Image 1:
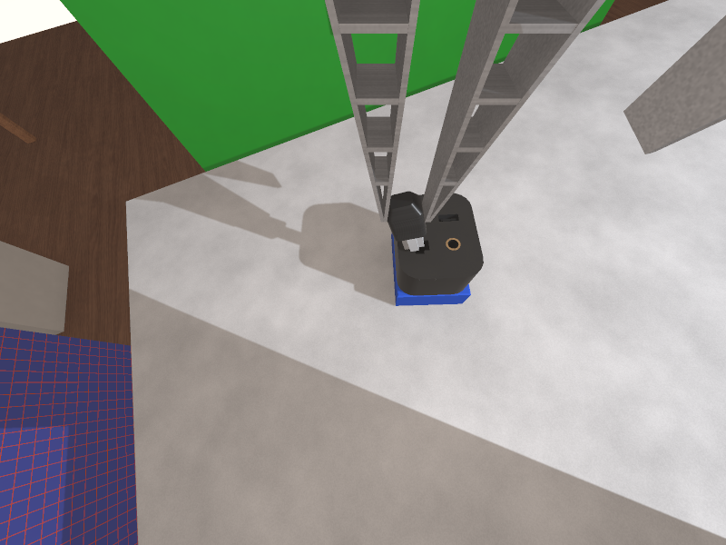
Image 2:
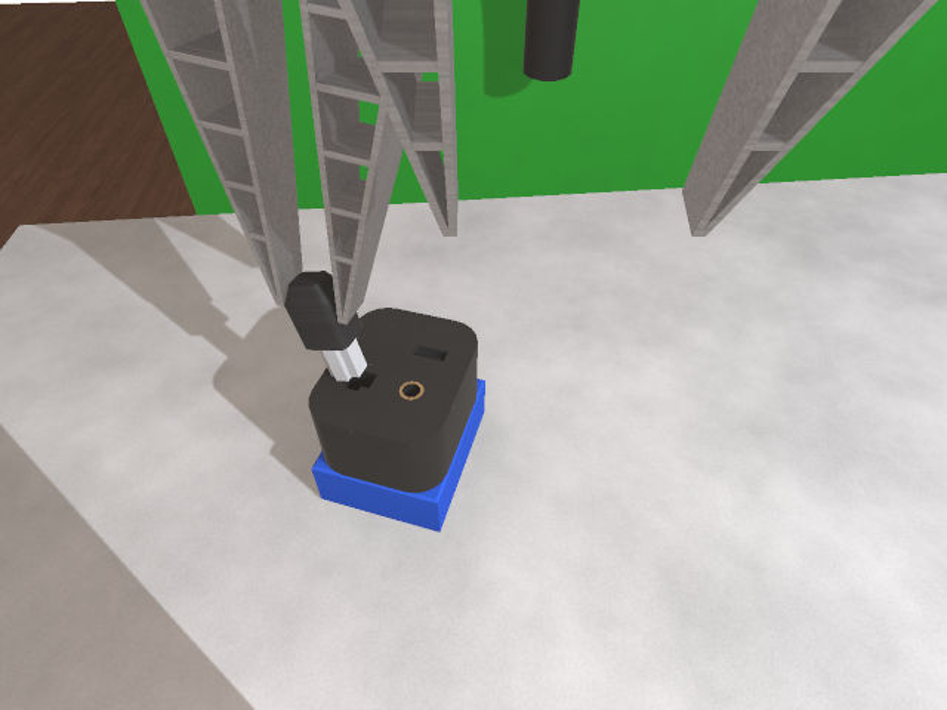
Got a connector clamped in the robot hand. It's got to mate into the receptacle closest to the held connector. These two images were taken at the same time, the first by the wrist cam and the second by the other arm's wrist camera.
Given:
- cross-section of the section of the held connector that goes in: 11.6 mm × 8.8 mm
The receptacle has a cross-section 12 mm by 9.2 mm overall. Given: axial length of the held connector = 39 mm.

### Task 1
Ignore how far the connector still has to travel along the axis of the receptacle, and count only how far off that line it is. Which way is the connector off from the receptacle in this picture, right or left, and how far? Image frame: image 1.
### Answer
Left, 3 mm
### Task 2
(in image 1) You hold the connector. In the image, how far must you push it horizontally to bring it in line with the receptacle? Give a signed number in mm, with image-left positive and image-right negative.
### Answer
-3 mm
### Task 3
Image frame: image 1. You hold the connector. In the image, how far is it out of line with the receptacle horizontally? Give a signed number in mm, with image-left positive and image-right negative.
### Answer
+3 mm
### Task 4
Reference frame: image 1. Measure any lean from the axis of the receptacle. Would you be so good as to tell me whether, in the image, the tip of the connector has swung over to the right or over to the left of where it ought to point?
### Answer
It has swung 15° over to the right.
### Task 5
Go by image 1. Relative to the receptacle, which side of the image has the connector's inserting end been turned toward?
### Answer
Right
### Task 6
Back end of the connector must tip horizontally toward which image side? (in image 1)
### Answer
Right
